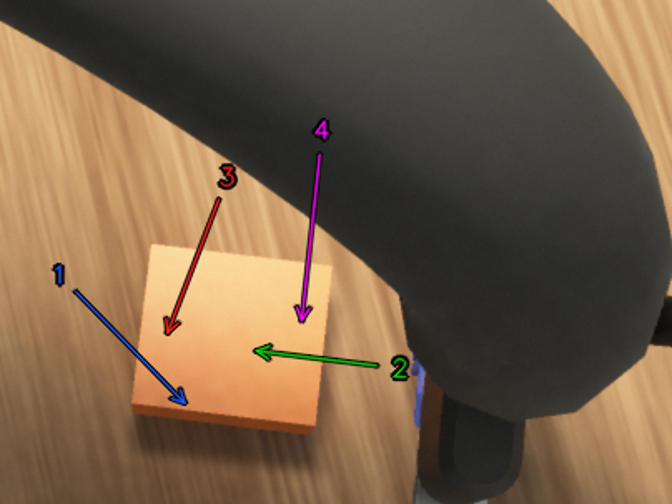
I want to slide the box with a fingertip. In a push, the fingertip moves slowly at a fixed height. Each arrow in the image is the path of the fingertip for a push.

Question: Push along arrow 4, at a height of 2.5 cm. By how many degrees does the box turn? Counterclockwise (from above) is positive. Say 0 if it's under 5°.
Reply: -20
